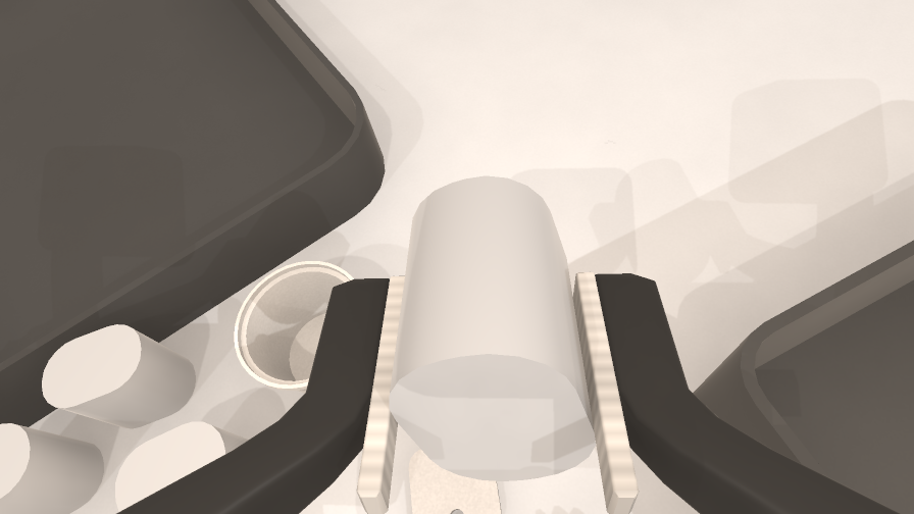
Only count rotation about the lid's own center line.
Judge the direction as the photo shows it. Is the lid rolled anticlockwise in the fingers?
Yes
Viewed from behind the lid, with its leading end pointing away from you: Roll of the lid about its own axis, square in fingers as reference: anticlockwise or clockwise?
Anticlockwise
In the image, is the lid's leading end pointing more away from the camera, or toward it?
Away
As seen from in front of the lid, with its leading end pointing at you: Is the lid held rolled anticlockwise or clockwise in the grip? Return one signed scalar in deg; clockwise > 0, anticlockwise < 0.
18
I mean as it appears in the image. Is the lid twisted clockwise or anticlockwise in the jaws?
Anticlockwise
